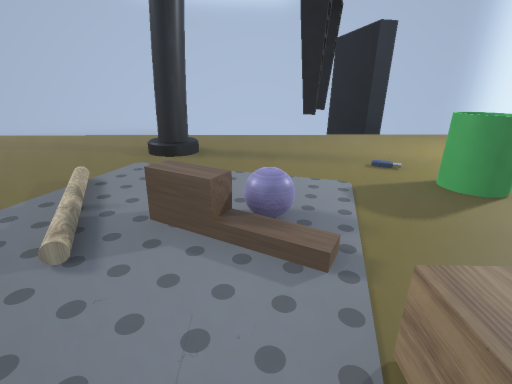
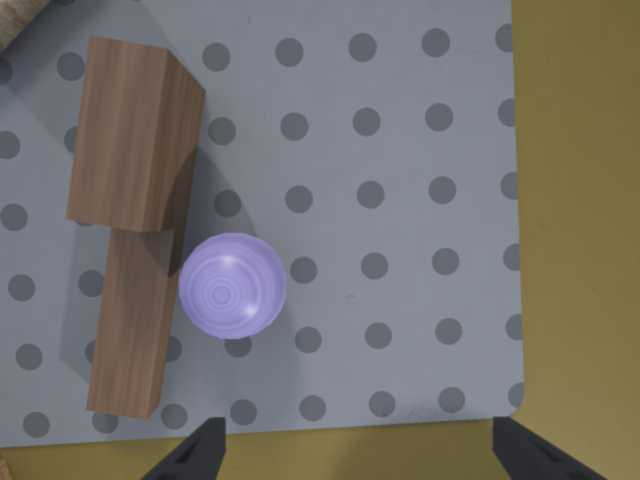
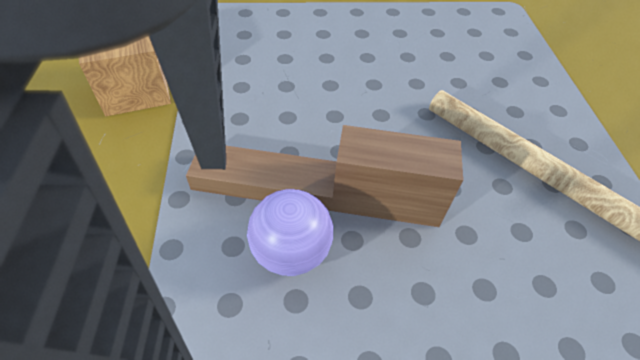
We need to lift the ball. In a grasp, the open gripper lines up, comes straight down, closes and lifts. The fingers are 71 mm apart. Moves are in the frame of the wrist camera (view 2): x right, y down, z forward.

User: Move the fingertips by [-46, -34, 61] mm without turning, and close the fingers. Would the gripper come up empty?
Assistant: No.

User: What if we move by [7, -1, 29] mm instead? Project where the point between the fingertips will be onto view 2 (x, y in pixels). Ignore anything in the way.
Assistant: [370, 389]

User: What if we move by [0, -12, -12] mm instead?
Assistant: [364, 410]
